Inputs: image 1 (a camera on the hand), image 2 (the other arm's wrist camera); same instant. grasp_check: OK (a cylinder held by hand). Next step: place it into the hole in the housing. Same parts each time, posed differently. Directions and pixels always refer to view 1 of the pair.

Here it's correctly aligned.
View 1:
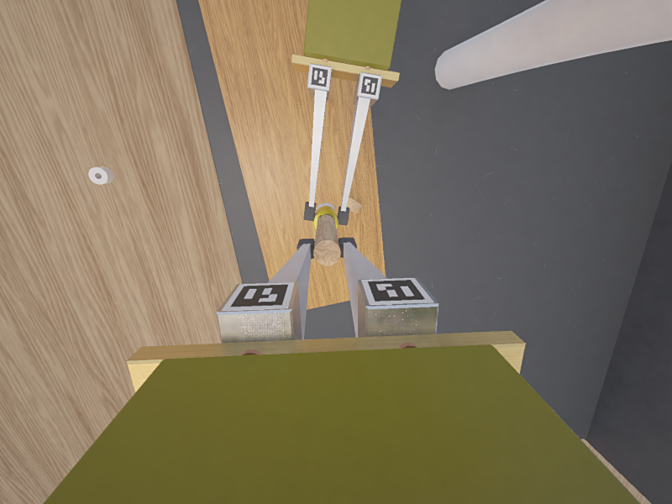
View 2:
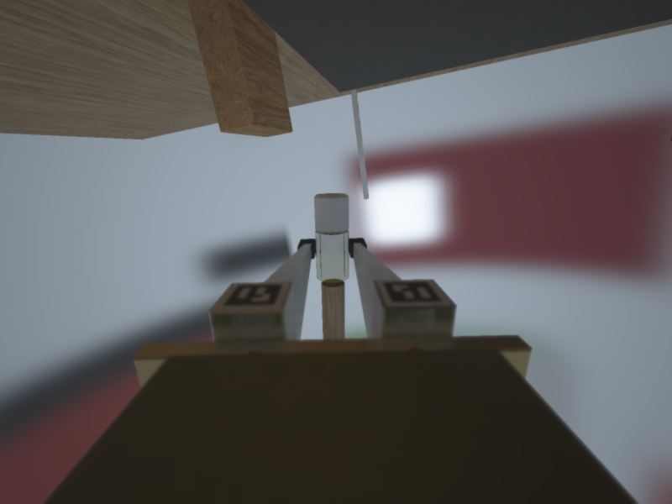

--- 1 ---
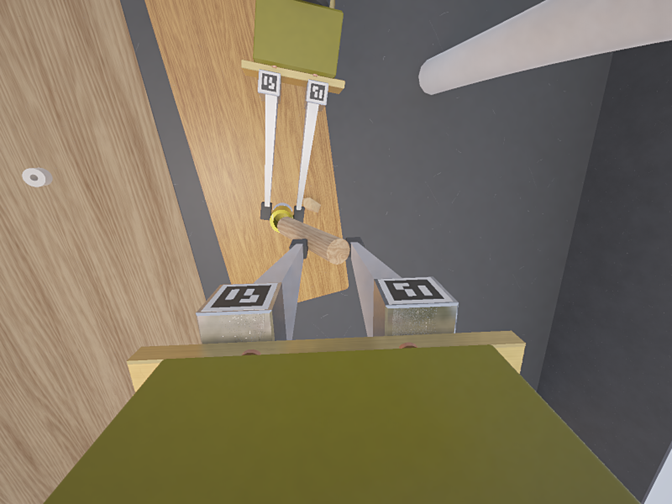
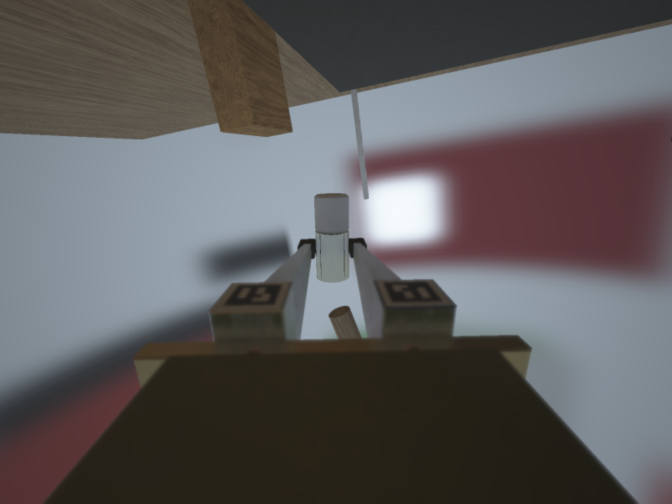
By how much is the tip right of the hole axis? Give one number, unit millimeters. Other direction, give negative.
4.1
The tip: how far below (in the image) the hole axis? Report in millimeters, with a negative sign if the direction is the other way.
-0.7
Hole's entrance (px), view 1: [281, 221]
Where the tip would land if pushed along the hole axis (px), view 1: [286, 220]

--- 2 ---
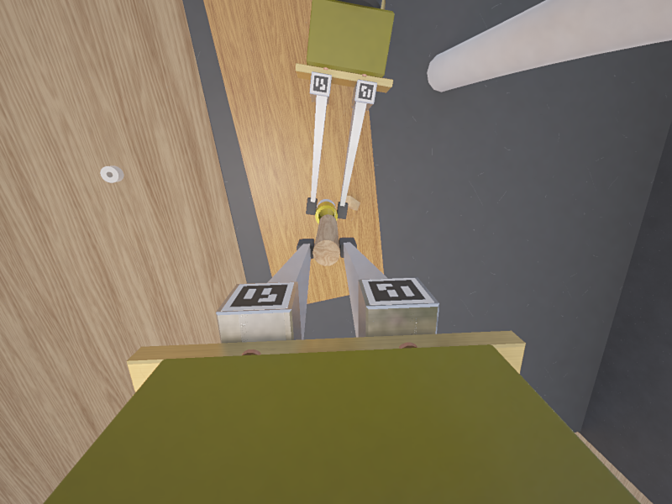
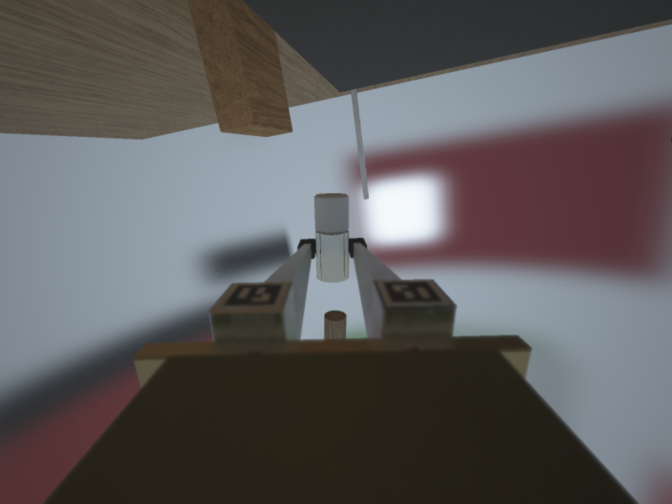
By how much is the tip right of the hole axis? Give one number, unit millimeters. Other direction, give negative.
1.1
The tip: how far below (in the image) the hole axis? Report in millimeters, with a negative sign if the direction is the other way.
1.3
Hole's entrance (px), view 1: [326, 216]
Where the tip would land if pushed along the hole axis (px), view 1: [327, 217]

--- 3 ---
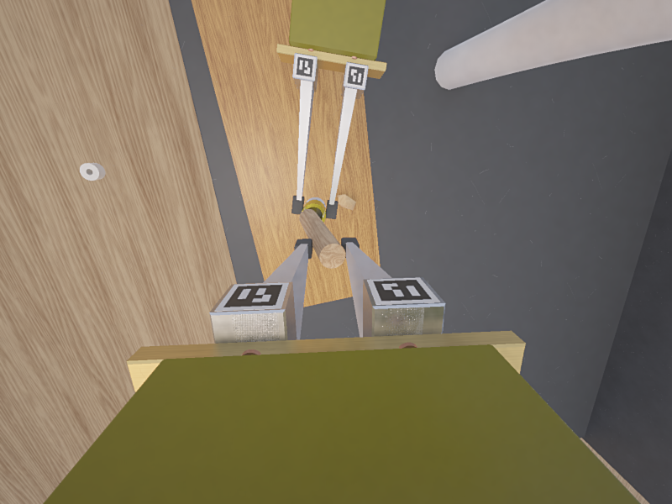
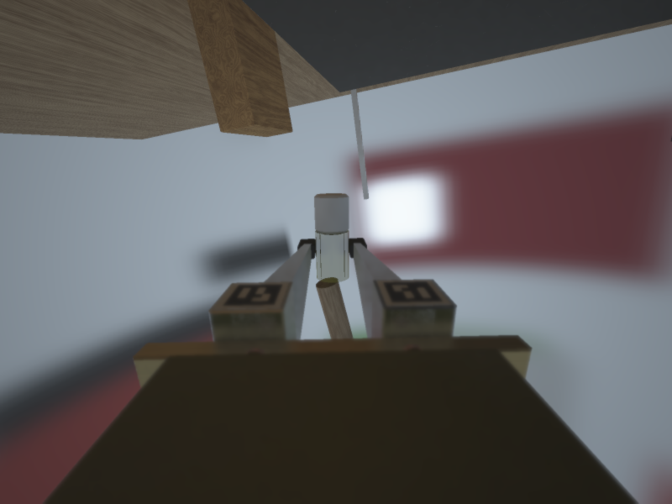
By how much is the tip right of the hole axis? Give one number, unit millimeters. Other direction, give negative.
-4.3
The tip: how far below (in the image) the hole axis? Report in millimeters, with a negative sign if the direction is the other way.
0.8
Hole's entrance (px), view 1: [313, 216]
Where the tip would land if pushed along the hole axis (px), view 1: [308, 217]
